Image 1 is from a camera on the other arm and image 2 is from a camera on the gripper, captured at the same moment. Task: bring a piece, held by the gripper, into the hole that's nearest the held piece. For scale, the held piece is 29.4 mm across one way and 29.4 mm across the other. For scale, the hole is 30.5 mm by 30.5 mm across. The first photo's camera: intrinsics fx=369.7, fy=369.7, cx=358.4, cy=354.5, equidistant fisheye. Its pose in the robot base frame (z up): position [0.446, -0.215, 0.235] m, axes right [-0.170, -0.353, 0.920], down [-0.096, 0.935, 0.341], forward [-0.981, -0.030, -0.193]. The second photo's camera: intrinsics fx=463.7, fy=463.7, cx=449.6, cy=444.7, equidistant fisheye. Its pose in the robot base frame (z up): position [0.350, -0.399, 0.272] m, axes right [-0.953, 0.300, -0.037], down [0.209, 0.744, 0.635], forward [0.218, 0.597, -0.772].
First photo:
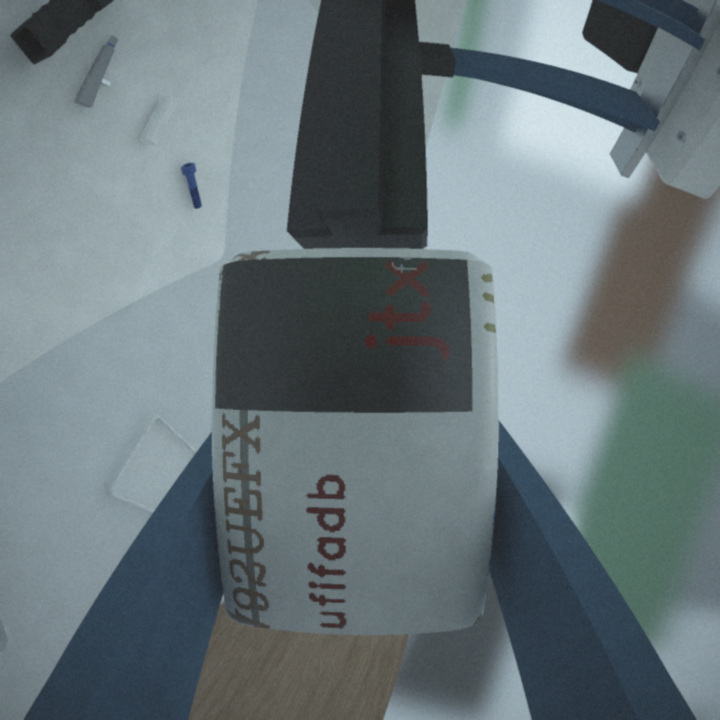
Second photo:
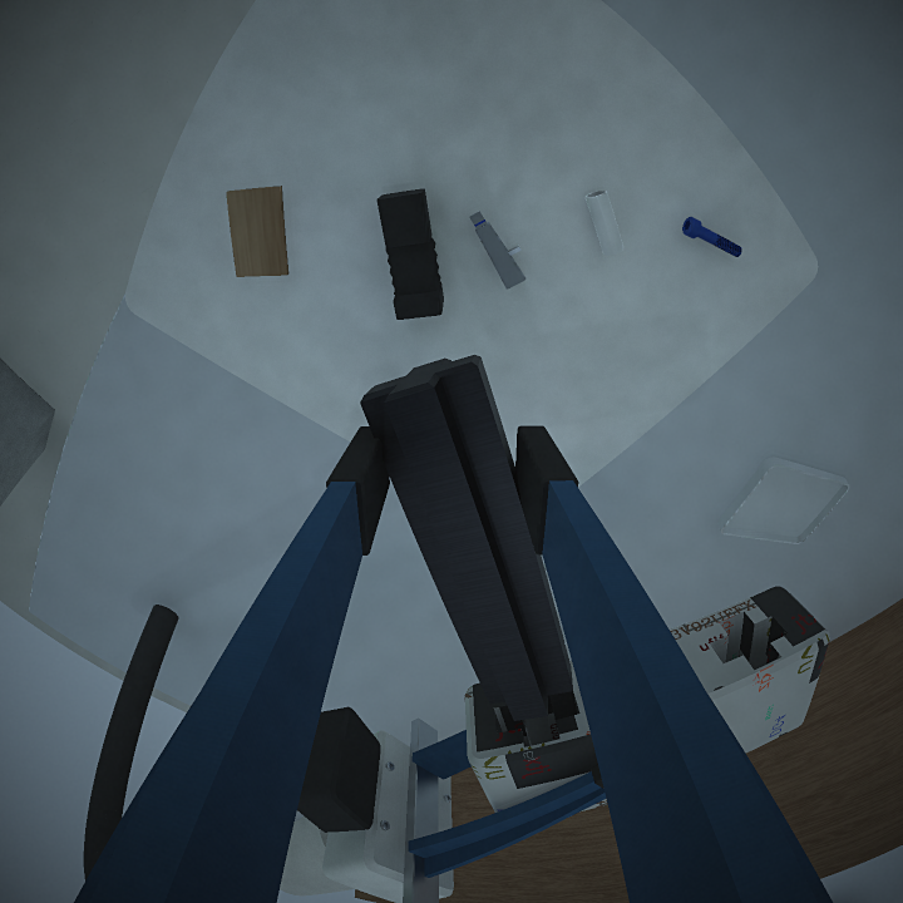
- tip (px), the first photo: (359, 242)
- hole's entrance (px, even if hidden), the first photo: (369, 292)
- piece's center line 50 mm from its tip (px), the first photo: (366, 77)
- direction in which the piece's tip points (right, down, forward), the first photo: [-0.04, 1.00, -0.05]
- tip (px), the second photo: (531, 687)
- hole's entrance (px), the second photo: (535, 711)
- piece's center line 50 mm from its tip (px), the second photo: (494, 584)
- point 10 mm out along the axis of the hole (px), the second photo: (531, 695)
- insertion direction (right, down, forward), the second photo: [0.27, 0.92, 0.29]
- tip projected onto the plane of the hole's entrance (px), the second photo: (536, 706)
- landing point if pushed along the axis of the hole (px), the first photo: (359, 293)

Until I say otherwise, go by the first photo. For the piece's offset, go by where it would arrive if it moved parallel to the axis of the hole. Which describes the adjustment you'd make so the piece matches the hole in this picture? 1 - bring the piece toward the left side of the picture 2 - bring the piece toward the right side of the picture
2

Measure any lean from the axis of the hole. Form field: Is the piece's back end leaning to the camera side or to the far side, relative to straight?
The back end leans 2.9° to the camera side.

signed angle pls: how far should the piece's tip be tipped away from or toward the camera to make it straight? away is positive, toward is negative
-2.9°

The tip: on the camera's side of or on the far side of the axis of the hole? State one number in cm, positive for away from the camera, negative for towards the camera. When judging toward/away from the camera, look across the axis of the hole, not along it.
0.1

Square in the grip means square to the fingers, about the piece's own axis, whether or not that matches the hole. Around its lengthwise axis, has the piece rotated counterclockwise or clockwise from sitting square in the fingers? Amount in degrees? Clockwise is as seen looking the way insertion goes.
clockwise, 7.2 degrees

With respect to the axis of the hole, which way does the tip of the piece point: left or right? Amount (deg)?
left, 2.0 degrees

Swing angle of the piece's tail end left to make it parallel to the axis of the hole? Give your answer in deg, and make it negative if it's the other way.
2.0

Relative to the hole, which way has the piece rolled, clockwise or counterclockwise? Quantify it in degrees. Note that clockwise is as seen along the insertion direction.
clockwise, 8.5 degrees
